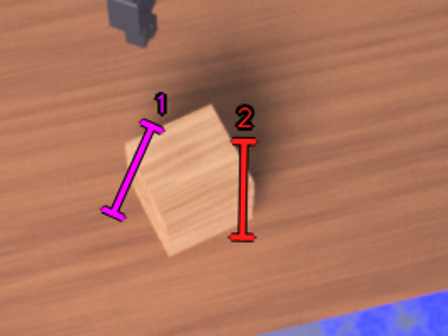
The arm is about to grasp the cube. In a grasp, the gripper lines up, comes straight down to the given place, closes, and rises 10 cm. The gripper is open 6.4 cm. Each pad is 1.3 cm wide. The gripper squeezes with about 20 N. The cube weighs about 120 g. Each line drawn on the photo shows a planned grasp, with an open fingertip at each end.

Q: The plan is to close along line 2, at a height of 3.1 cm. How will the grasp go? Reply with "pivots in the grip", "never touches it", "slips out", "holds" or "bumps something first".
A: slips out
